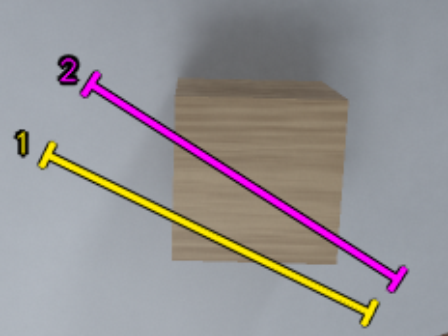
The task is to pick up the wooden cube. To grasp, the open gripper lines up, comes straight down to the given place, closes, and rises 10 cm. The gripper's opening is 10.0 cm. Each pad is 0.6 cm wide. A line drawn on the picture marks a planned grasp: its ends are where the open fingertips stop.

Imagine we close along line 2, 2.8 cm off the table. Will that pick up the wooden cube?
Yes.
